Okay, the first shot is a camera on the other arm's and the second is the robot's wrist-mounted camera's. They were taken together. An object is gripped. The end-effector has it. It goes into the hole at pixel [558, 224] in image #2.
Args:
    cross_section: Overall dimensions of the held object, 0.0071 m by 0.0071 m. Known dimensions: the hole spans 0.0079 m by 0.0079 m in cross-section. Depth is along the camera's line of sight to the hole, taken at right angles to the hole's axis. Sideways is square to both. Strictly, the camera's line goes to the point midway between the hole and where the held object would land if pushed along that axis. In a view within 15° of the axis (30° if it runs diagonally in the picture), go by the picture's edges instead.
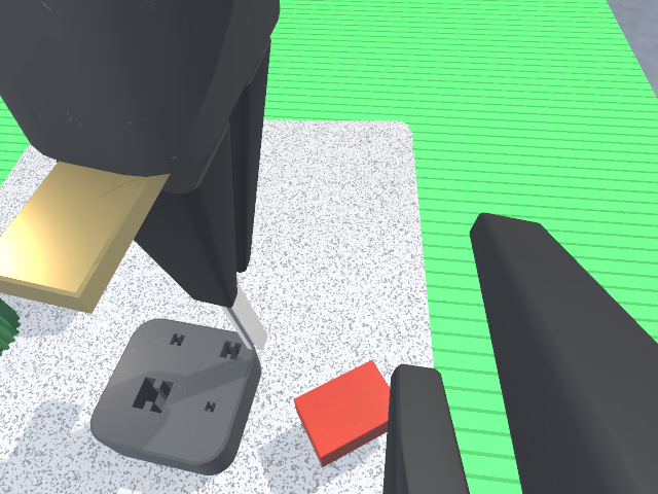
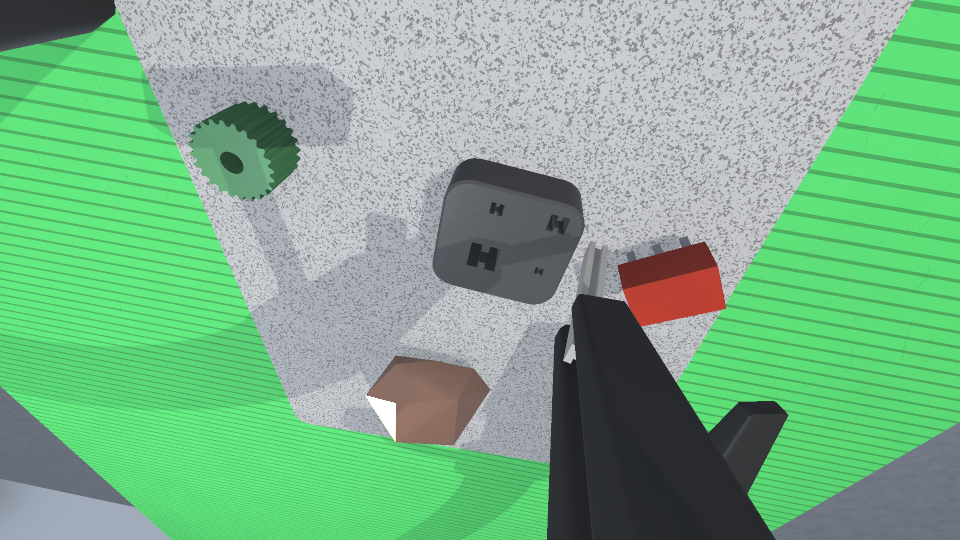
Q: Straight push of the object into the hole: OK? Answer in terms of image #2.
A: Not yet. Tilt the object's rear end 8.6 degrees right and 7.8 degrees farther from the camera, pivoting on its leading end. Move the object 13.8 mm left and 5.8 mm closer to the camera. Then guide it straight in.
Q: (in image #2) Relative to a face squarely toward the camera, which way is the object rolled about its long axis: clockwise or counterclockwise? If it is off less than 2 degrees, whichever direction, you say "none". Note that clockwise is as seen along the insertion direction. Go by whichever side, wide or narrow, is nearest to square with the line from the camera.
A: Clockwise
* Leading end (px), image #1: x=258, y=342
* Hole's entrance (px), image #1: x=230, y=350
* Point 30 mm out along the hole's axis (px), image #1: x=216, y=318
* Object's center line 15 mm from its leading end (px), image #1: x=246, y=323
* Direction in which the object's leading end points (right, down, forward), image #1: [0.21, 0.66, 0.72]
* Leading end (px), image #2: x=595, y=251
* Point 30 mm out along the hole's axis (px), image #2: x=559, y=270
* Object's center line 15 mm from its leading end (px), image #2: x=592, y=271
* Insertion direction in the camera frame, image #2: [0.14, -0.62, 0.77]
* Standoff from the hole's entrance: 13.0 mm
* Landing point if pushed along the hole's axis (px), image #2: x=593, y=232
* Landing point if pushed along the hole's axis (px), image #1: x=262, y=355
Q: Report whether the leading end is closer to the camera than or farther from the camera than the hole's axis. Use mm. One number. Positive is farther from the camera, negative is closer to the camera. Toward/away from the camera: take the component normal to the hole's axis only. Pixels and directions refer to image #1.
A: -8.7
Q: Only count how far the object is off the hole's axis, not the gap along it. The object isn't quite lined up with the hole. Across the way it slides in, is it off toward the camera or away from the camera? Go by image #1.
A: toward
